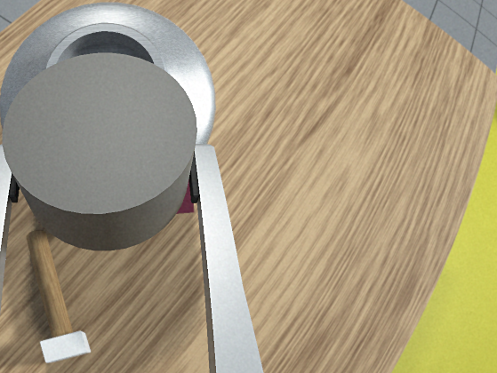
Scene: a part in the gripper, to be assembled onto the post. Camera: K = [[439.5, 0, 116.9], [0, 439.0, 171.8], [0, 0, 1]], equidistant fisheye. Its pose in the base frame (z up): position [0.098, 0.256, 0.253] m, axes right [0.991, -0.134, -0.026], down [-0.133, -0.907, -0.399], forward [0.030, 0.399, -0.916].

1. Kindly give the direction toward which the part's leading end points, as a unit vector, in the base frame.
[0.01, -0.10, -1.00]

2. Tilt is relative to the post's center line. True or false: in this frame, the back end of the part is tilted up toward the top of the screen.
True

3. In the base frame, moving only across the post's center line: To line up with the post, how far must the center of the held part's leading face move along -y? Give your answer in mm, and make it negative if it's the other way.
-36.8

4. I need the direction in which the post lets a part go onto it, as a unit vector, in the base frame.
[0.02, 0.26, -0.96]

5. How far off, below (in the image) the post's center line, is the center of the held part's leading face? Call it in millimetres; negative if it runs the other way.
38.4

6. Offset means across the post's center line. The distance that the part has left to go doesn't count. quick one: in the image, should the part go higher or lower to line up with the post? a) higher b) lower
a

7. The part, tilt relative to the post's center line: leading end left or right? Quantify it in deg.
2° right

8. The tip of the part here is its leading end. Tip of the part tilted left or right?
Right

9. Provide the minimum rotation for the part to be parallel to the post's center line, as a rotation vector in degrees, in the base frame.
[21, -1, 0]
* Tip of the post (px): (104, 77)
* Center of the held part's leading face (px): (105, 173)
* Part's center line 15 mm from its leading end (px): (101, 147)
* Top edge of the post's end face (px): (105, 23)
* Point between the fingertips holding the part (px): (104, 147)
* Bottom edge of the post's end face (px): (104, 136)
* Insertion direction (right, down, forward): [0.01, 0.14, 0.99]
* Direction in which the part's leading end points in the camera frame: [0.05, 0.49, 0.87]
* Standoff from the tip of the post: 16.4 mm
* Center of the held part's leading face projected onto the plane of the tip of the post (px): (107, 179)
